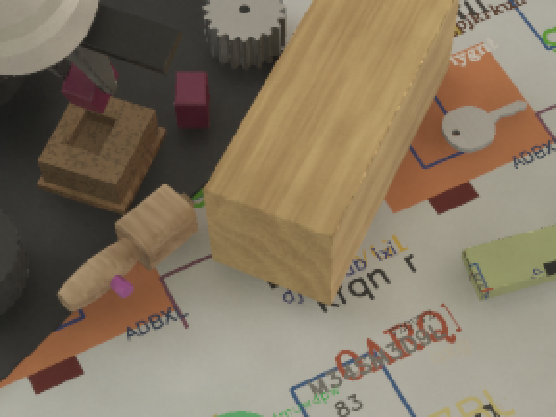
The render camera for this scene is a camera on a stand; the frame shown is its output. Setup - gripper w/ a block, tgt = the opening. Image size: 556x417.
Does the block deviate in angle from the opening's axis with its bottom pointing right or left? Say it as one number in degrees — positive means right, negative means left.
+11

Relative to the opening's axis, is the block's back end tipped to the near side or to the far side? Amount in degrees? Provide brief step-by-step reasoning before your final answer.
Bottom at (96, 90)
20 mm back along its center line: (84, 75)
If it were straight, that would be at (89, 62)
The difference has a component of 10.1 px to the near side
At about 1.72 px/mm, that's 10.1 / 1.72 = 5.9 mm
Its back end leans asin(5.9 / 20) = 17° that way, so its bottom points to the far side
So: 17 degrees to the near side

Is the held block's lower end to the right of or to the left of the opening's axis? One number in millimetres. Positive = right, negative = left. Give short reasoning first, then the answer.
Bottom at (96, 90), opening at (91, 129)
Gap along the axis ≈ 30.6 mm
Pushed straight in, it lands at (105, 129)
Its miss has a component of 13.8 px right
Scale that way ≈ 2.05 px/mm
Offset = 13.8 / 2.05 = 6.7 mm
So: +6.7

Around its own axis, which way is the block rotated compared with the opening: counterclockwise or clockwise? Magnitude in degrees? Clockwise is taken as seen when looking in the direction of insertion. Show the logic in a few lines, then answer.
Across its bottom, its midline runs from (88, 108) to (103, 71)
Matched to the opening, that would run from (89, 108) to (103, 71)
So it's rolled about 2° clockwise
So: 2 degrees clockwise

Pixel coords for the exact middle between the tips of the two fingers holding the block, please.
(88, 81)

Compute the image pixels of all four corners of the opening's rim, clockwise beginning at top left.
(84, 107), (116, 117), (97, 151), (65, 142)

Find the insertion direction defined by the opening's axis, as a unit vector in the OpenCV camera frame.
[-0.01, 0.46, 0.89]

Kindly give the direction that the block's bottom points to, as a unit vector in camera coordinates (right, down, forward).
[0.09, 0.14, 0.99]

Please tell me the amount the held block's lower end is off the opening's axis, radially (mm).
7.0
